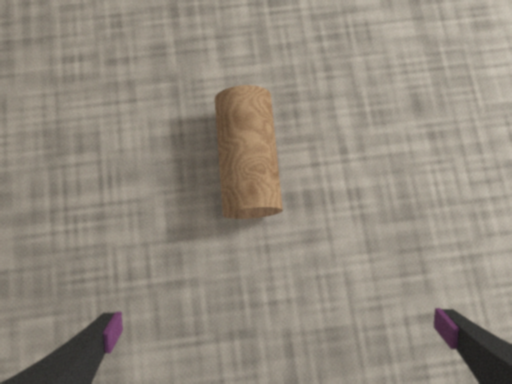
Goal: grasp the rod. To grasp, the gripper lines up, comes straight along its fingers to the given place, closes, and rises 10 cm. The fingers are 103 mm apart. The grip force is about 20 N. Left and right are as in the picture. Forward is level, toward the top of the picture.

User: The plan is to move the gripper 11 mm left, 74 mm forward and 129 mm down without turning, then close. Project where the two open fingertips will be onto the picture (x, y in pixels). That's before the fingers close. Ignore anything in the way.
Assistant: (168, 191) and (327, 190)

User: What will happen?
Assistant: It's held firmly, and lifts cleanly.
